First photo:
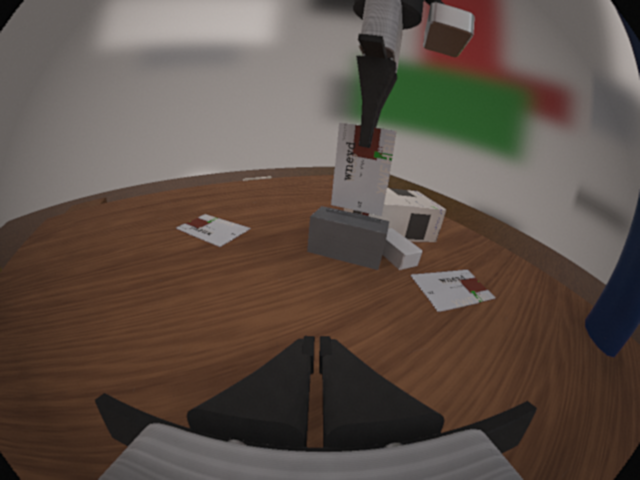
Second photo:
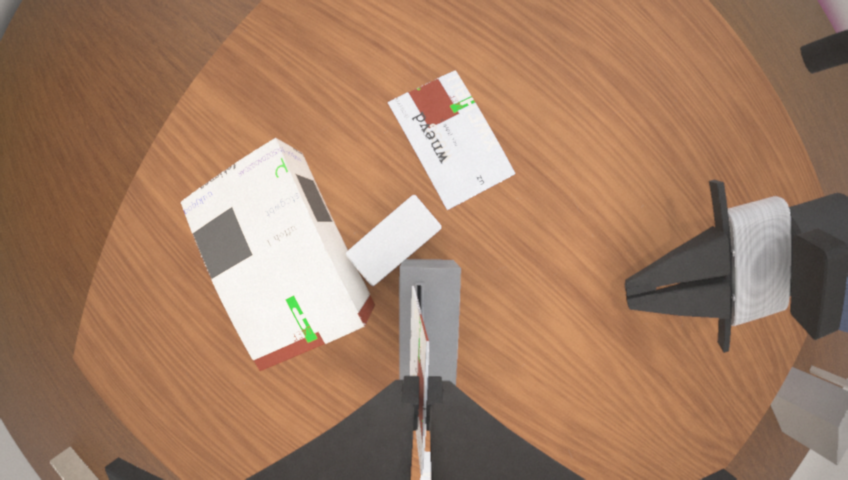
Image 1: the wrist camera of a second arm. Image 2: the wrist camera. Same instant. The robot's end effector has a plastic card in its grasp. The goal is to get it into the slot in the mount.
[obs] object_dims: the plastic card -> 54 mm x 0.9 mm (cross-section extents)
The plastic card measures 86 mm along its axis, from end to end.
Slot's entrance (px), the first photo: x=354, y=213
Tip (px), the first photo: x=356, y=210
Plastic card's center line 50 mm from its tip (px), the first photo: x=362, y=162
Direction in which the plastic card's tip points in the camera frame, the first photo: [-0.07, 0.85, 0.52]
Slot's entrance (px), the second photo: x=418, y=332
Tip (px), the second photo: x=411, y=332
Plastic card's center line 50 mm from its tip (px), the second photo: x=417, y=371
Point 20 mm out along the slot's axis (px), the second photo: x=418, y=345
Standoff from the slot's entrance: 2.8 mm
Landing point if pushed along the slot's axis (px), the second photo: x=411, y=331
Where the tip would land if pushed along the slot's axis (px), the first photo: x=355, y=212
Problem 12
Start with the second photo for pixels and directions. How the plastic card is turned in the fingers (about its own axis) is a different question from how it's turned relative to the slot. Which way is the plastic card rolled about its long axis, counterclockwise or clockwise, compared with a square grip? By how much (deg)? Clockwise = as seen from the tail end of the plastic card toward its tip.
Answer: Clockwise, 1 deg
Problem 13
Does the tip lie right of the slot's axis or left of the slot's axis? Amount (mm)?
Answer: Left, 4.0 mm
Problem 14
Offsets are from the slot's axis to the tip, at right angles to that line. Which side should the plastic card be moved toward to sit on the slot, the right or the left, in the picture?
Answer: right
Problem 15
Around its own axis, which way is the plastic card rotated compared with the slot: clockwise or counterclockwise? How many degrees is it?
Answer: Clockwise, 1 deg
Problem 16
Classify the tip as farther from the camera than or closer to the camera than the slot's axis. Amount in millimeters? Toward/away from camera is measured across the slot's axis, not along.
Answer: Closer, 0.9 mm
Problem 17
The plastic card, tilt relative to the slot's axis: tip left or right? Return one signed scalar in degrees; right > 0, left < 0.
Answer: -4
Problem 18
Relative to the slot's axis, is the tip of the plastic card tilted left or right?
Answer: Left
